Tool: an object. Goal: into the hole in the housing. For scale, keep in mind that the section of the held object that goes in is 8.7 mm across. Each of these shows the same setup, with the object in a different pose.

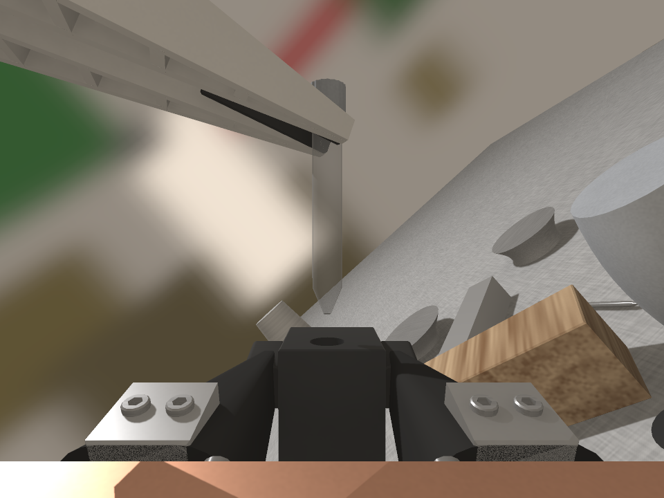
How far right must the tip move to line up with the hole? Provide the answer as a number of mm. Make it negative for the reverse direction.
0.0
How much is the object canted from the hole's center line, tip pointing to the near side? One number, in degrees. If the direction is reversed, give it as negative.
0
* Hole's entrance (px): [327, 341]

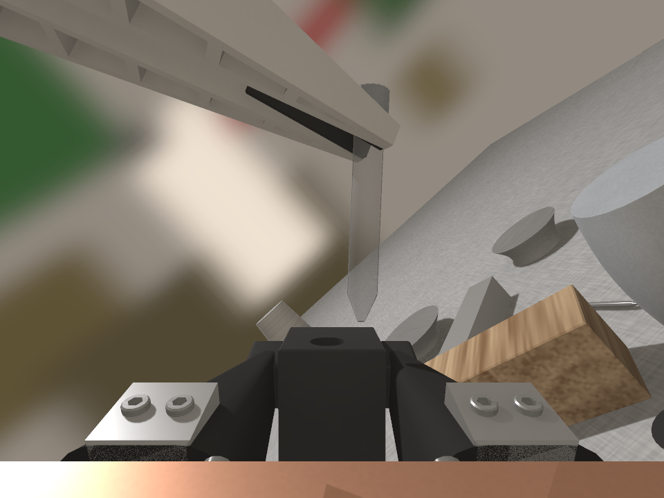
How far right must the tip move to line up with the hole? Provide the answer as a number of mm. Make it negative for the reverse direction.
-9.9
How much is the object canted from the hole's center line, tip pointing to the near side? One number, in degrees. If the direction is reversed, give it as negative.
2
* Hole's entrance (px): [327, 341]

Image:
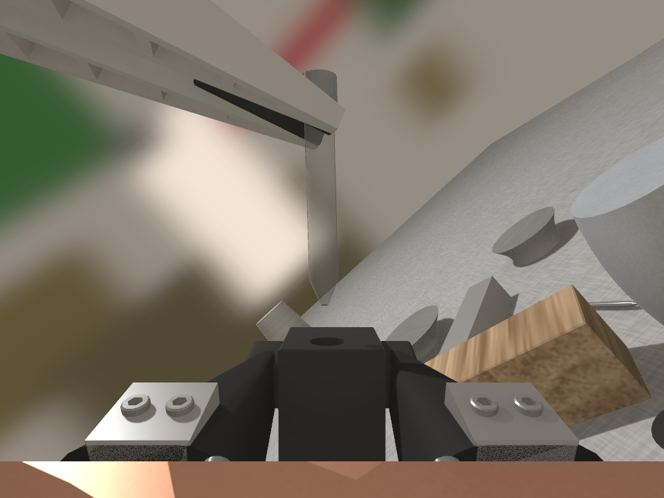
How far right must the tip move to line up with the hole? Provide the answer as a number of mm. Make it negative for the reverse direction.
0.8
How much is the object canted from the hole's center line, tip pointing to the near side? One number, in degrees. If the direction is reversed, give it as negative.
-3
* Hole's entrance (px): [327, 341]

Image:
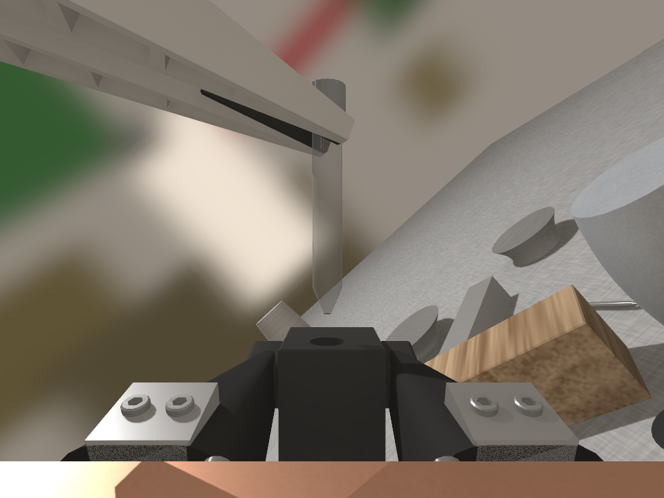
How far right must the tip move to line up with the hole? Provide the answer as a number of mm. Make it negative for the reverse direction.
0.0
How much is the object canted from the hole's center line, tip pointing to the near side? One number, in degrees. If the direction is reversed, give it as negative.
0
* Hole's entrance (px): [327, 341]

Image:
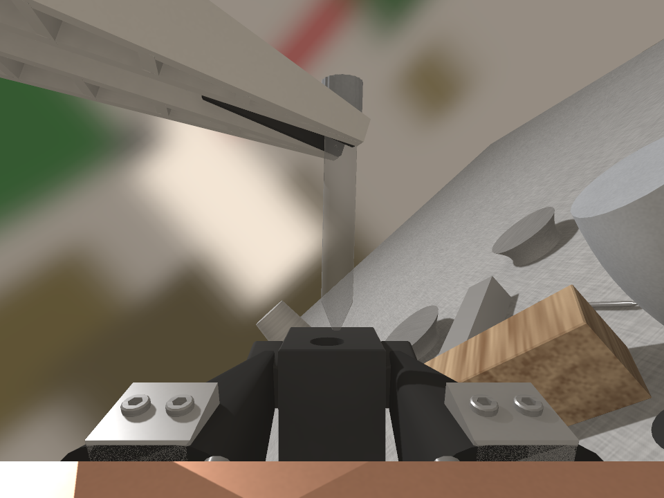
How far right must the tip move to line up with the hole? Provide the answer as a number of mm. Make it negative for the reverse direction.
-2.6
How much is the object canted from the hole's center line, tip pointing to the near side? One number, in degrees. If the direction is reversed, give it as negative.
-3
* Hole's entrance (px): [327, 341]

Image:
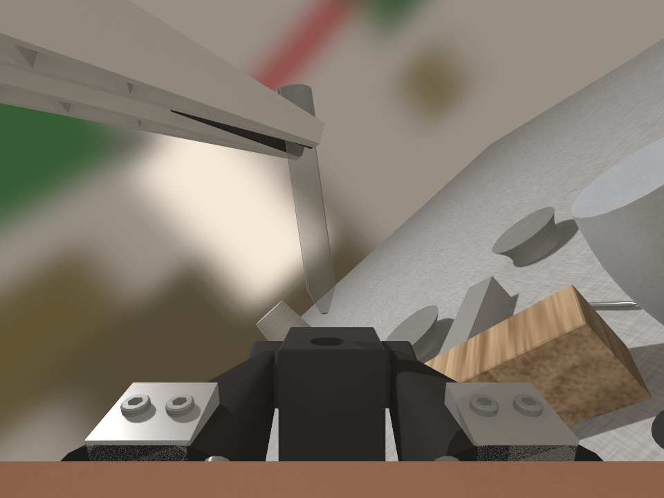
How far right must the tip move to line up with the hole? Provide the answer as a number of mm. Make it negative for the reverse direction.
0.8
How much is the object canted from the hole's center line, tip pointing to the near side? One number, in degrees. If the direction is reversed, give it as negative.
-3
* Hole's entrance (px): [327, 341]

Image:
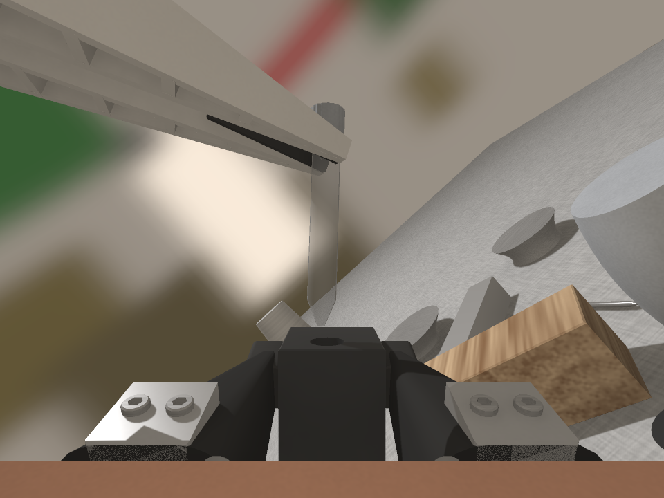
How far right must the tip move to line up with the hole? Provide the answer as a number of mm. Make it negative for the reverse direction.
1.9
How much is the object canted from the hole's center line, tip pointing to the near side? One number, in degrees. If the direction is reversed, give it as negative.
6
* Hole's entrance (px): [327, 341]

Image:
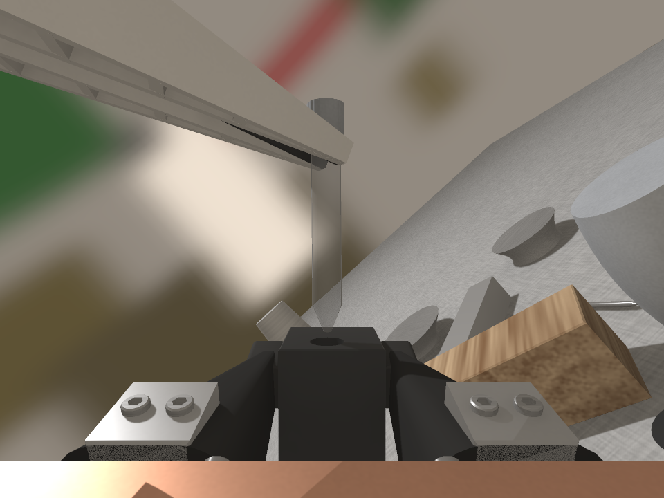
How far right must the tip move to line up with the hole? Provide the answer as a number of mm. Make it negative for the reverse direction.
0.0
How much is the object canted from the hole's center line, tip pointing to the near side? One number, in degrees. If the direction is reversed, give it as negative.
0
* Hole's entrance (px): [327, 341]
